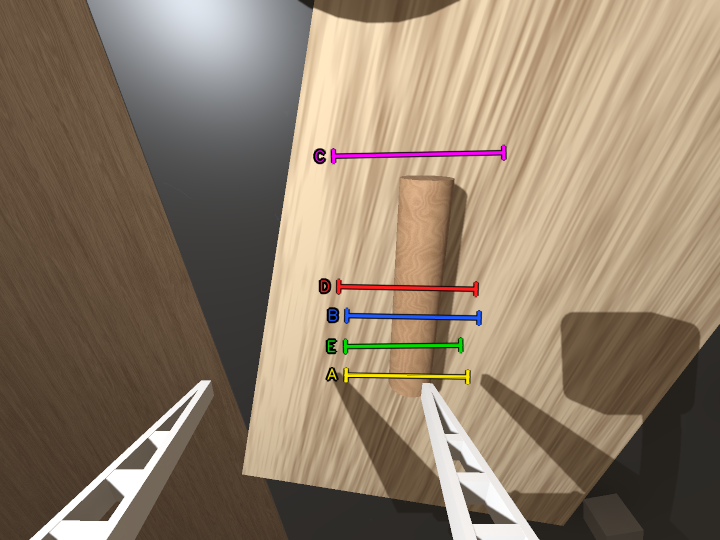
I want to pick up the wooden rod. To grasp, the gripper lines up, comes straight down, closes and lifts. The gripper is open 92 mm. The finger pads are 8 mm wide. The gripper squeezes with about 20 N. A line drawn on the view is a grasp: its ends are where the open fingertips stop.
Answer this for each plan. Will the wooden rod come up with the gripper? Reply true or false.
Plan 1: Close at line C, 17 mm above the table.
false
